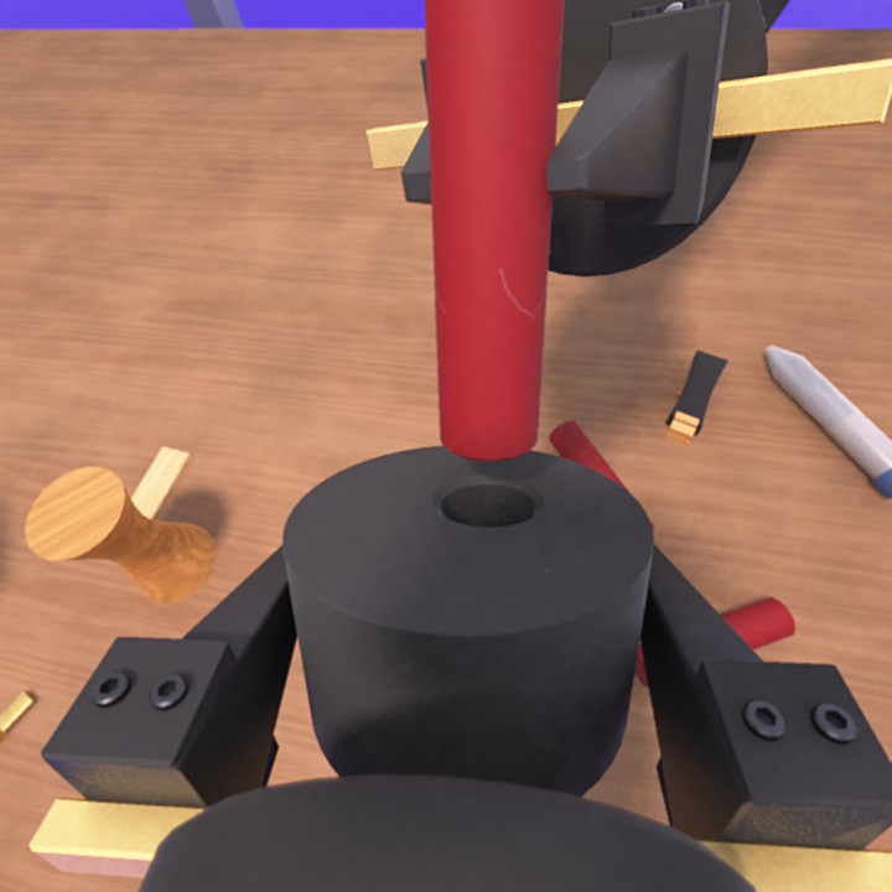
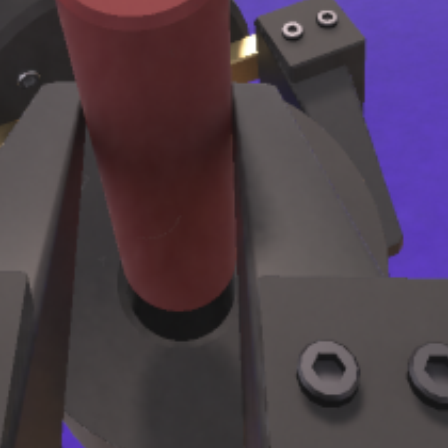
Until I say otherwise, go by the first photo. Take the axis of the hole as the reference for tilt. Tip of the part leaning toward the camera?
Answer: No
